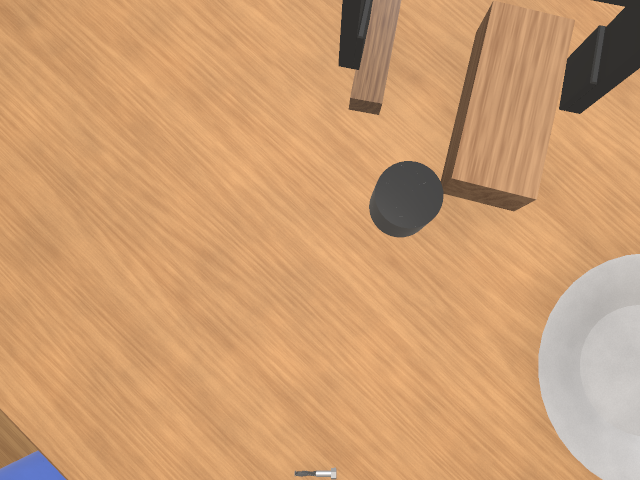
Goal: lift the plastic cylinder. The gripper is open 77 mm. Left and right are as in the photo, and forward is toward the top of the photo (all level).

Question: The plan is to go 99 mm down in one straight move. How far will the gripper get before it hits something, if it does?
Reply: All the way
